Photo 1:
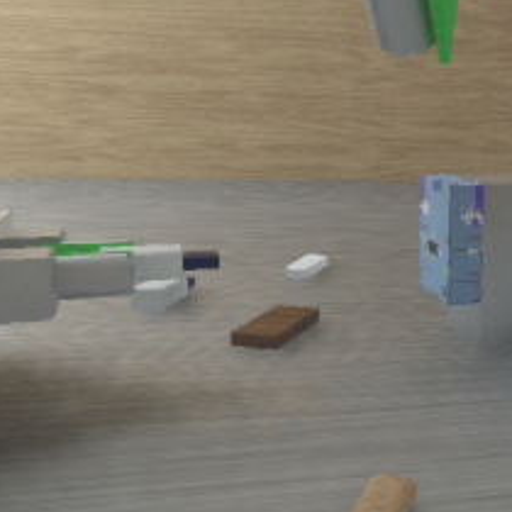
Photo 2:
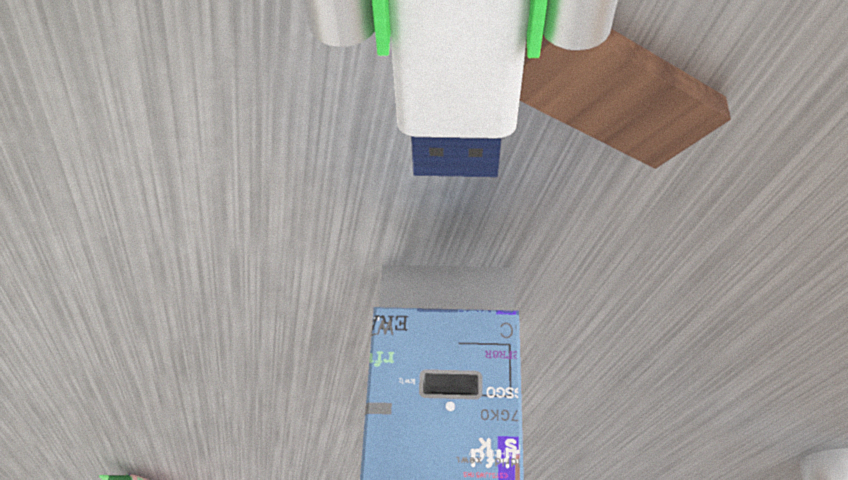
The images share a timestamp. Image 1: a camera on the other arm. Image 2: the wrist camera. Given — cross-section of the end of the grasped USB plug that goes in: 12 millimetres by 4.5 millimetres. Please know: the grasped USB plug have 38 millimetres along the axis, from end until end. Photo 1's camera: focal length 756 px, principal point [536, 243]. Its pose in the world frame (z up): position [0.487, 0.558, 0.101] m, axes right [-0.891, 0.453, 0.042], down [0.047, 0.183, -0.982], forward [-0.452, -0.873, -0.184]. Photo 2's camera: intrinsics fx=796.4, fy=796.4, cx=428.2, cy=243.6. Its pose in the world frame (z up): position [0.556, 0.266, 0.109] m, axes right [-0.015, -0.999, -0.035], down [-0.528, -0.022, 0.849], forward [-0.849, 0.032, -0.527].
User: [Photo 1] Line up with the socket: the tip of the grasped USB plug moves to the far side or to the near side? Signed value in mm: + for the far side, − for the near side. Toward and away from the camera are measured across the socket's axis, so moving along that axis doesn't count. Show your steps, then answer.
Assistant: Photo 1: tip at [218, 259], socket at [432, 247]
Photo 2: tip at [455, 164], socket at [450, 384]
Let g be the gap along the axis, d the offset away from photo 1's camera, and s the offset downward in photo 1
s ≈ 0.2 mm
In photo 1 it looks 77.6 mm out along the axis: 0.95 g + 0.33 d = 77.6
In photo 2 it looks 0.0 mm across the axis (right is positive): 0.98 d - 0.2 s = 0.0
Solving: g = 81.7 mm, d = 0.0 mm
Answer: 0.0
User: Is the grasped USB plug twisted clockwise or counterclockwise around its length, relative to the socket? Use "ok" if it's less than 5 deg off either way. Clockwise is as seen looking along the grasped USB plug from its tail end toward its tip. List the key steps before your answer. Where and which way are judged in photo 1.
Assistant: Across its tip, its midline runs from [218, 253] to [218, 265]
Matched to the socket, that would run from [218, 253] to [218, 265]
So it's rolled about 0°
Answer: ok
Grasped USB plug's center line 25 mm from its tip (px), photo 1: [141, 263]
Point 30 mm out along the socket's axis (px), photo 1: [360, 251]
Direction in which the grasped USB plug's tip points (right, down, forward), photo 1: [0.89, -0.05, 0.45]
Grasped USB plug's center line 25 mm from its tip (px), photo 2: [458, 32]
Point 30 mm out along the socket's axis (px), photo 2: [452, 326]
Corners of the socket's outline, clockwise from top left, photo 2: [423, 373], [478, 374], [478, 395], [422, 394]
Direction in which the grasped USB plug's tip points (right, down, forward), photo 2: [0.02, 0.53, 0.85]
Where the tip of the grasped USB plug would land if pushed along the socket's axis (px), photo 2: [450, 383]
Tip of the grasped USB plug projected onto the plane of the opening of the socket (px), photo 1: [432, 248]
